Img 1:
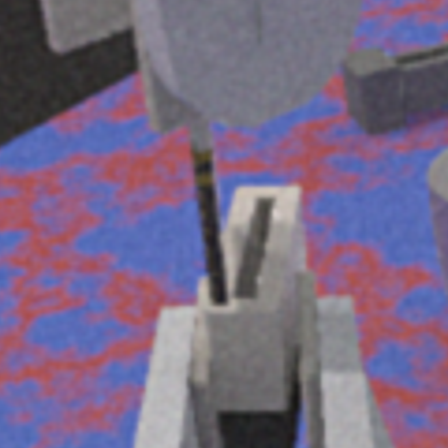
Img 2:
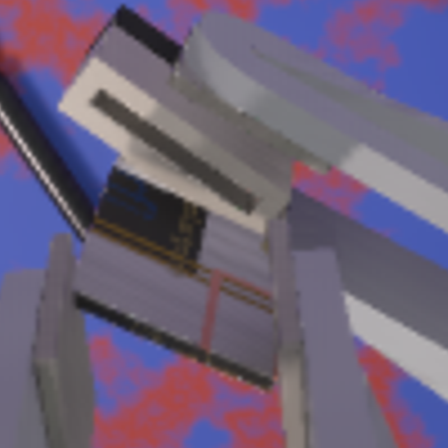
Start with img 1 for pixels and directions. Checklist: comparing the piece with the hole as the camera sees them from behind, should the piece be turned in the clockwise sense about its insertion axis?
Yes

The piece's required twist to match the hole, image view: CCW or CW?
CW

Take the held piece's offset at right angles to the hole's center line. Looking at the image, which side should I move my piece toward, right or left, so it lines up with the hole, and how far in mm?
Right, 5 mm

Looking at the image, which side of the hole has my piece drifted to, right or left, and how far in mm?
Left, 5 mm

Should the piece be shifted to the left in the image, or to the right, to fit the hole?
It should be shifted to the right.

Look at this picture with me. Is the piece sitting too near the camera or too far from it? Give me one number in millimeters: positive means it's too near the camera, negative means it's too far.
+6 mm

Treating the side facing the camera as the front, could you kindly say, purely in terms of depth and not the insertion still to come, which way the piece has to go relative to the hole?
Toward the back

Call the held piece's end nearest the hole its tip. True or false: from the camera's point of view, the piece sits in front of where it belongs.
True

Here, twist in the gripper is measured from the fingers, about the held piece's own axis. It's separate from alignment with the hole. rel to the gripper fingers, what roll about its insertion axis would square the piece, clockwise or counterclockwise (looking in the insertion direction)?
counterclockwise

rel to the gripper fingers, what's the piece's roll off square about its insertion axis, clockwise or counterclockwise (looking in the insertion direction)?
clockwise

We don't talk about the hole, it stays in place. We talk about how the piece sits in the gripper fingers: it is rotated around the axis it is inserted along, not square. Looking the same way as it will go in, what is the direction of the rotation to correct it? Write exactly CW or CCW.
CCW
